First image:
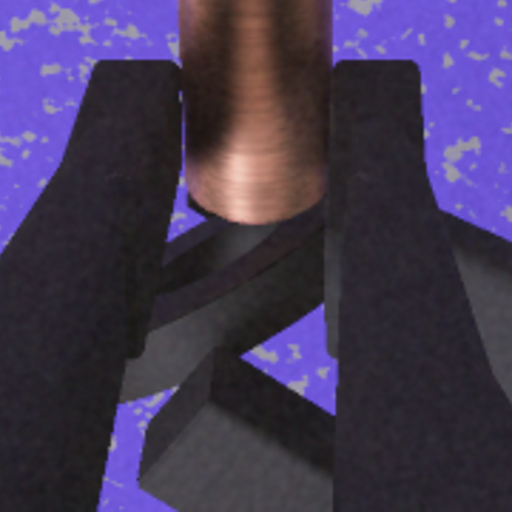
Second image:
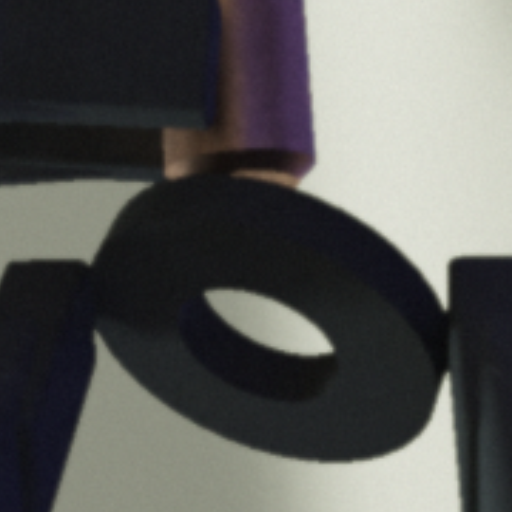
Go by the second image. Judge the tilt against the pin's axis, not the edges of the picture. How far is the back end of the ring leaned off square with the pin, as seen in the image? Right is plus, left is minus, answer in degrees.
-23°
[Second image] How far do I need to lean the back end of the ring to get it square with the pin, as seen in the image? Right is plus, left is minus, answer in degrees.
23°
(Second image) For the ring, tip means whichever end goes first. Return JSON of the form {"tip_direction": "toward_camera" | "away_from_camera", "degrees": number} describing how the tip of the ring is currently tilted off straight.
{"tip_direction": "away_from_camera", "degrees": 28}
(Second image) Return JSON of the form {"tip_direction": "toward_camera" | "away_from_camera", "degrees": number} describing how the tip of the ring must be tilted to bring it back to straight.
{"tip_direction": "toward_camera", "degrees": 28}
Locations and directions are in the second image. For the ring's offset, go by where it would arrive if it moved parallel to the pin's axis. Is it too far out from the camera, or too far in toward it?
Too far out from the camera, 6 mm.
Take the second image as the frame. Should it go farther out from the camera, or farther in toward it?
Farther in toward the camera, 6 mm.
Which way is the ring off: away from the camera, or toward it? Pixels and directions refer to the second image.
away
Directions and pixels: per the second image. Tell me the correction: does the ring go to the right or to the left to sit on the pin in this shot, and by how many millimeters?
To the left, 3 millimeters
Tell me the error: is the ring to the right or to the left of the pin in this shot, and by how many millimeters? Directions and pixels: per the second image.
To the right, 3 millimeters
